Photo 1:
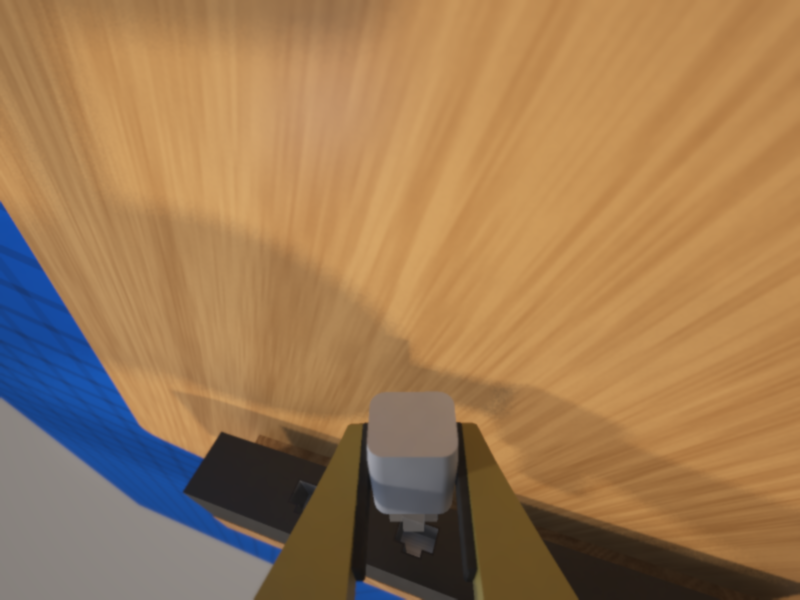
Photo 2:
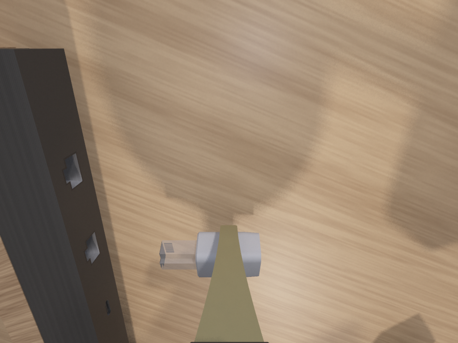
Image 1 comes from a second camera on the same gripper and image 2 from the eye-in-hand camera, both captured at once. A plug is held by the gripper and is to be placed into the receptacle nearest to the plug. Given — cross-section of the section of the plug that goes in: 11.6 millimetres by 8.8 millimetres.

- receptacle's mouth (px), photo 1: (416, 534)
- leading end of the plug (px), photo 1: (413, 508)
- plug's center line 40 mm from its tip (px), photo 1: (412, 424)
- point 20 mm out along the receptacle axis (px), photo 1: (414, 515)
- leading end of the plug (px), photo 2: (162, 254)
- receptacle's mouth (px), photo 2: (93, 247)
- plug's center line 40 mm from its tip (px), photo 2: (256, 254)
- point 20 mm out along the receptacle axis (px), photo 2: (137, 250)
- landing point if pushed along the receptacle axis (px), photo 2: (91, 250)
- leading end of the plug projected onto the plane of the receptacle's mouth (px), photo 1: (416, 538)
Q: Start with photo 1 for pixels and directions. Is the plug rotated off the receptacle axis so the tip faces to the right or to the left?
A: left
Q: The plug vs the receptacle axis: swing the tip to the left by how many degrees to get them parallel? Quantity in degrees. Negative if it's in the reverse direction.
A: -1.6
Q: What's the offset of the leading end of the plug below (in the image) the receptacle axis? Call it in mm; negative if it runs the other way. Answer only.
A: 1.2
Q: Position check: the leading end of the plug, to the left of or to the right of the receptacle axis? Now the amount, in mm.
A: left, 0.1 mm
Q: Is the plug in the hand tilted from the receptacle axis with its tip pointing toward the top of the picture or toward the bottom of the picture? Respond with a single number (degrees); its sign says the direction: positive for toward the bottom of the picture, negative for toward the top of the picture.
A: 4.9
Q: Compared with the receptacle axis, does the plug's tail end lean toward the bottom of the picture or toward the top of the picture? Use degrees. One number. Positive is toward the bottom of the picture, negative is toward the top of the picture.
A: -4.9
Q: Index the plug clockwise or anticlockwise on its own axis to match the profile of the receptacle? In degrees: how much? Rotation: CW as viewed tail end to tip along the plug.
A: clockwise, 18.3 degrees
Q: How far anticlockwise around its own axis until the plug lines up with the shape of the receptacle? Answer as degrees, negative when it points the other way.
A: -18.3
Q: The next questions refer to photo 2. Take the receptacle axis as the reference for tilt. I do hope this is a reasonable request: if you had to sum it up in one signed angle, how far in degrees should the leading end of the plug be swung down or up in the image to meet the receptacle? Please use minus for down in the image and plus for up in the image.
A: +3.5°
